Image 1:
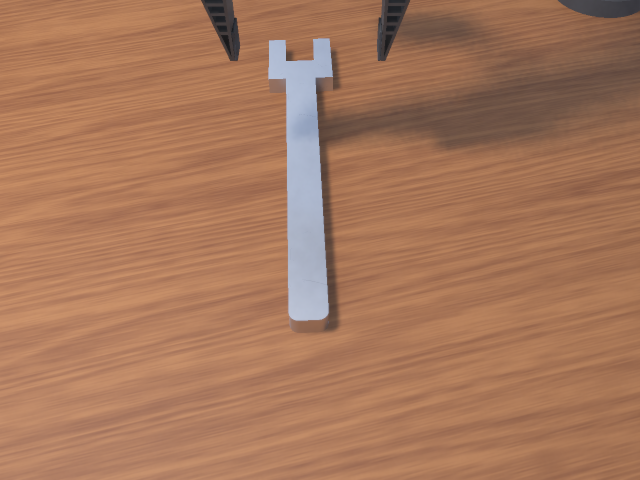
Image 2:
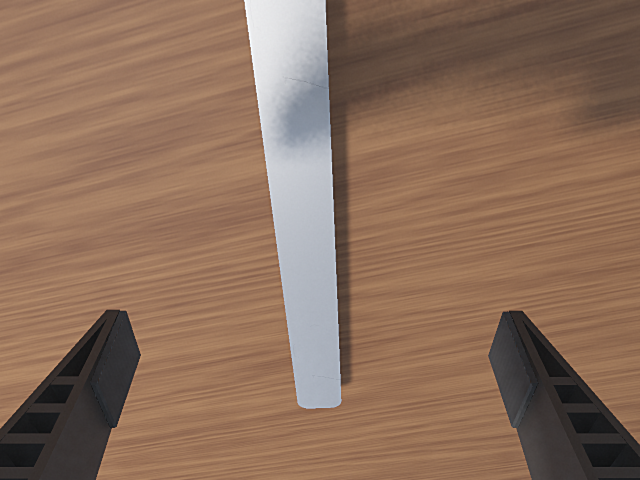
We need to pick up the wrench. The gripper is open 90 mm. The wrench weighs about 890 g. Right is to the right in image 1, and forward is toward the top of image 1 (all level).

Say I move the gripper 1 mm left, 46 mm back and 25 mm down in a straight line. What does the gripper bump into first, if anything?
Nothing
